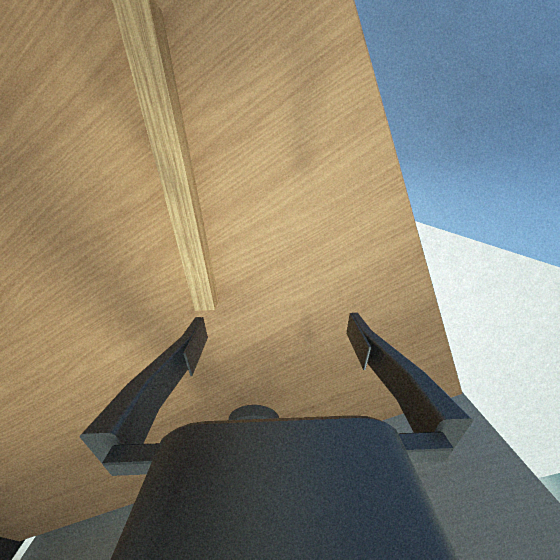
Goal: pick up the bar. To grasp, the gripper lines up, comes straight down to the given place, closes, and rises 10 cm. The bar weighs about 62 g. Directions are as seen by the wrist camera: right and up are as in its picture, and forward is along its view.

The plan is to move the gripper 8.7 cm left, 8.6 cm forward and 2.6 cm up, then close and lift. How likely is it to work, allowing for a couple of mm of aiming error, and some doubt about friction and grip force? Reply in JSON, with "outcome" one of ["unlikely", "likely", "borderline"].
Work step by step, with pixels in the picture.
Open fingertips: (155, 285) and (243, 283)
Their height above the table: 1.0 cm
Way in: clear.
The fingers overlap it by 0.9 cm from their tips.
Width at the pads: 2.1 cm
Once gripped, the pads press on it head-on.
Weight: about 62 g
Center of mass: (182, 197), 9.0 cm horizontally from the middle of where it's gripped
The pads can hold that.
Answer: {"outcome": "likely"}

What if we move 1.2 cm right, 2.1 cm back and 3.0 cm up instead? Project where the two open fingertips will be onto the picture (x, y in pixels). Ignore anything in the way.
(213, 284) and (379, 279)

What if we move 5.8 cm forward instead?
(227, 313) and (327, 310)

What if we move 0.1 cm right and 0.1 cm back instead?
(207, 327) and (349, 323)

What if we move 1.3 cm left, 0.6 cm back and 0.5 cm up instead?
(182, 322) and (331, 317)

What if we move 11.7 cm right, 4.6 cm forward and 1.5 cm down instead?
(353, 332) and (459, 328)

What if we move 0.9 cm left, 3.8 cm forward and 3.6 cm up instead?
(211, 275) and (322, 272)

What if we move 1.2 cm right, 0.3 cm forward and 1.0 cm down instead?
(224, 341) and (363, 336)

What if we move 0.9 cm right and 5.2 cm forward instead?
(236, 314) and (339, 311)
